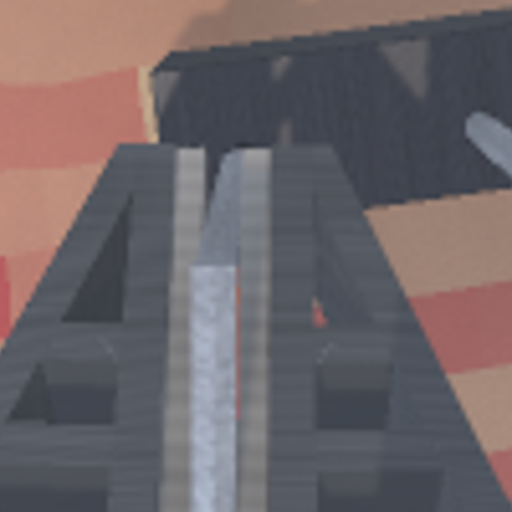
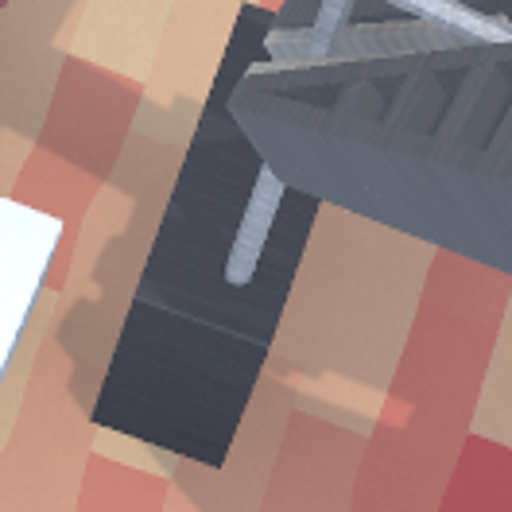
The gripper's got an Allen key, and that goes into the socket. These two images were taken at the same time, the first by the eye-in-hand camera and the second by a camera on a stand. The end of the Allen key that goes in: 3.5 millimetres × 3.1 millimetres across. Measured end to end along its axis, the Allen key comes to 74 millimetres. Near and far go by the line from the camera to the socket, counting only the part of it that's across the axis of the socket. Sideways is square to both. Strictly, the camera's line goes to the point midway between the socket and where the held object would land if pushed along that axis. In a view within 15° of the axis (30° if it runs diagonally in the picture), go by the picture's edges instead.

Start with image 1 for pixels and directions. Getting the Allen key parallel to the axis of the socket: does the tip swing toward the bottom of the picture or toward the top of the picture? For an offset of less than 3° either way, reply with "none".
none
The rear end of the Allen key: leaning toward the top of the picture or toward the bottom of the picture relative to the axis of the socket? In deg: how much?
0°
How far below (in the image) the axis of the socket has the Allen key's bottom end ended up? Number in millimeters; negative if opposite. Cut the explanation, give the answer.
0.4
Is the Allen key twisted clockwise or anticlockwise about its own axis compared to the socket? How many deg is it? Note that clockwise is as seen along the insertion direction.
Can't tell exactly from this view: probably between 30° clockwise and 9° anticlockwise. I'd look again from closer, or from another side.
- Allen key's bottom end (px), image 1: (236, 163)
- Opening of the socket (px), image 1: (244, 160)
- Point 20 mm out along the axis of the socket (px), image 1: (240, 185)
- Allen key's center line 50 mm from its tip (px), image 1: (223, 235)
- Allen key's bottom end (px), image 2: (236, 275)
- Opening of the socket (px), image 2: (236, 270)
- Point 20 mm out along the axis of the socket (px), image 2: (266, 191)
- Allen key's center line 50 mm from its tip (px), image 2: (313, 70)
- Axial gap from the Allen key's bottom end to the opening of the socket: 0.2 mm
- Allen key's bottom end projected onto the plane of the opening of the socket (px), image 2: (236, 276)
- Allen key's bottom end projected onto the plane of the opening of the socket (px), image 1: (237, 163)
